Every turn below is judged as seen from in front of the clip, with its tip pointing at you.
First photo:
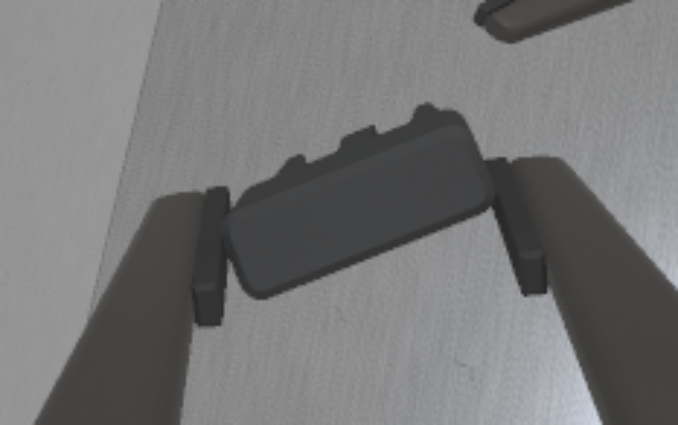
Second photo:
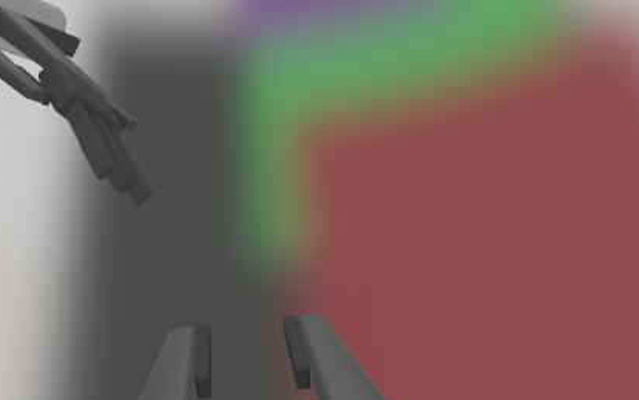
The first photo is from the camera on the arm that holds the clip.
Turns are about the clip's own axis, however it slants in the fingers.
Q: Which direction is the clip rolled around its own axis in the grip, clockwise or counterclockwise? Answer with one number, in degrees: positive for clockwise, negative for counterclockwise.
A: 16

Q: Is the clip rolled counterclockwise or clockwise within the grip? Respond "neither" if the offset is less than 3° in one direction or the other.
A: Clockwise
